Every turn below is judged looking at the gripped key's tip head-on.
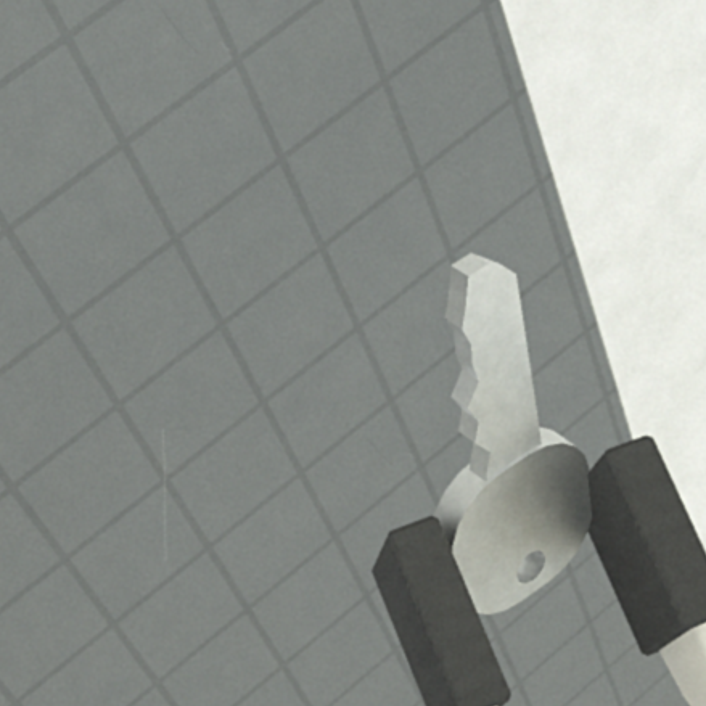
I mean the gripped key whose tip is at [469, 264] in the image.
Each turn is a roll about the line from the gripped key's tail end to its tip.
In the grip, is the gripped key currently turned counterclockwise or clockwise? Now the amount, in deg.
counterclockwise, 16 degrees

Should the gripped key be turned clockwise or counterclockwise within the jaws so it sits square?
clockwise
